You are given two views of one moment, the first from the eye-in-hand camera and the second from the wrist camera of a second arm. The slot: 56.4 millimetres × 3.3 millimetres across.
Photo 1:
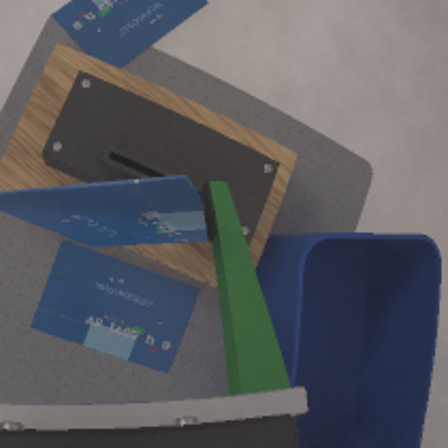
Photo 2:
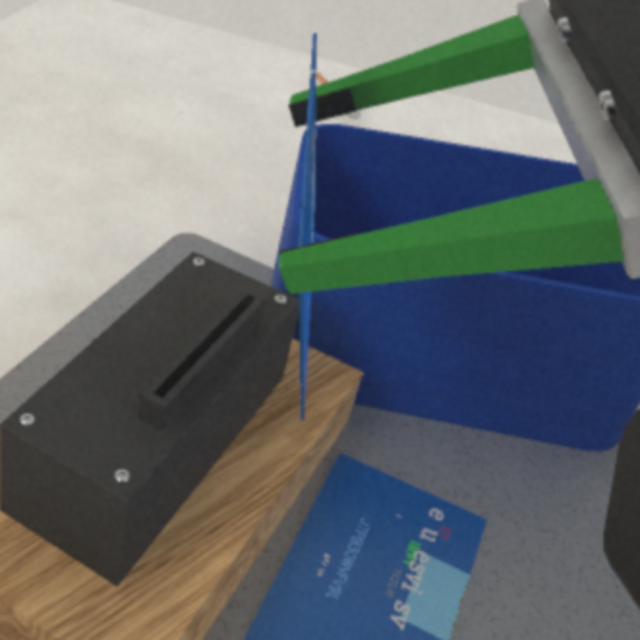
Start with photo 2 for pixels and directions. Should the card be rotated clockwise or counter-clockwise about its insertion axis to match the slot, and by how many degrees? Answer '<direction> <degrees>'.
clockwise 24
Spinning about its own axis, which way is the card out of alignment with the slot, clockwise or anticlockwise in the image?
It's out anticlockwise.
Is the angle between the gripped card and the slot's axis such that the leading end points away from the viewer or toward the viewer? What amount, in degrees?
25° away
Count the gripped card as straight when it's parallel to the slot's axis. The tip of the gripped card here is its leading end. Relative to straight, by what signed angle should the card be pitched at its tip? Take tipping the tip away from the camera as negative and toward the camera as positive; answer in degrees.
+25°
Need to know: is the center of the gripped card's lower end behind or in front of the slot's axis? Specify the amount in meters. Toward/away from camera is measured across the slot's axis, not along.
0.0078 m in front
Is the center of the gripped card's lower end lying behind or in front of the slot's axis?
In front
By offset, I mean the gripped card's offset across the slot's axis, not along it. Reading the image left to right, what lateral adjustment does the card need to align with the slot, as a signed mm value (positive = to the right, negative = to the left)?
-26.8 mm
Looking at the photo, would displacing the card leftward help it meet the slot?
Yes
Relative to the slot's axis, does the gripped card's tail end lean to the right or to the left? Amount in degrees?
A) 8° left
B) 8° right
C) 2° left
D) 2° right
A
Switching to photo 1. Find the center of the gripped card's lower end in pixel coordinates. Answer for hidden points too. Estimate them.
[156, 242]
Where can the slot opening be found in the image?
[169, 181]
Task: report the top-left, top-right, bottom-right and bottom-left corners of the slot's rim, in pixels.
[111, 151], [227, 204], [224, 211], [108, 157]
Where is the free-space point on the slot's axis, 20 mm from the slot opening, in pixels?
[179, 175]
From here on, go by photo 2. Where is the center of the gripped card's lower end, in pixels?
[307, 327]
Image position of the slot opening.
[208, 342]
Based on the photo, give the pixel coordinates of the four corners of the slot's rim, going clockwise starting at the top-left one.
[247, 293], [256, 298], [162, 398], [152, 393]
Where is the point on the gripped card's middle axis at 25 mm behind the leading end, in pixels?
[307, 282]
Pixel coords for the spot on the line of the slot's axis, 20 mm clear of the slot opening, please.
[217, 290]
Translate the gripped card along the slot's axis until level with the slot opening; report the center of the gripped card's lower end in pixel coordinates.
[294, 380]
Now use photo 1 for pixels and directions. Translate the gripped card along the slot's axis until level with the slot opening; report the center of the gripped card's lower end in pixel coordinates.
[147, 242]
